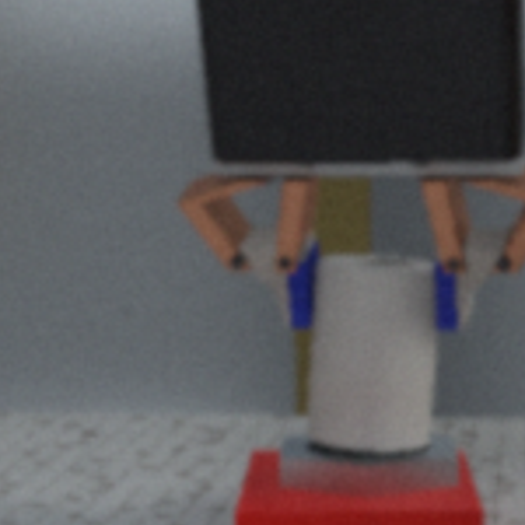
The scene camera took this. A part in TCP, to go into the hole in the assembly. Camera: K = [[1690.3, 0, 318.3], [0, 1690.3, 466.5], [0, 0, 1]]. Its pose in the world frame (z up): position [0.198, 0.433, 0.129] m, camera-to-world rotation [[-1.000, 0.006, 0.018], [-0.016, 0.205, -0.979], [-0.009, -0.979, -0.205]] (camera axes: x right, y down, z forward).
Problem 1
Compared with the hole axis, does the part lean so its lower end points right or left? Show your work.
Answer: Lower end at (367, 437)
50 mm back along its center line: (378, 278)
If it were straight, that would be at (367, 277)
The difference has a component of 11.4 px right
At about 3.26 px/mm, that's 11.4 / 3.26 = 3.5 mm
Its top leans asin(3.5 / 50) = 4° that way, so its lower end points left
Answer: Left
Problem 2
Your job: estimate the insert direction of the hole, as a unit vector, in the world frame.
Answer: [0.00, 0.00, -1.00]
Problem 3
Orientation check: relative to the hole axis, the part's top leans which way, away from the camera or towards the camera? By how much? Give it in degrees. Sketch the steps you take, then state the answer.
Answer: If it were straight, the part would be seen about 79° from end-on
It's seen about 78° from end-on
Its top leans 79 - 78 = 1° towards the camera, so its lower end points away from the camera
Answer: 1° towards
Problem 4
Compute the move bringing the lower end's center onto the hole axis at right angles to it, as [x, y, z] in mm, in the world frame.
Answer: [0.0, -0.3, 0.0]
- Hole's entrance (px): (368, 446)
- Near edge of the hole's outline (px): (368, 458)
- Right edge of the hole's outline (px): (430, 445)
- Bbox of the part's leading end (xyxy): [307, 425, 428, 450]
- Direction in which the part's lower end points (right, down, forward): [-0.06, 0.97, 0.22]
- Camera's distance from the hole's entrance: 53.1 cm
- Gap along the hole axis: 2.8 mm
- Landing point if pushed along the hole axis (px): (367, 446)
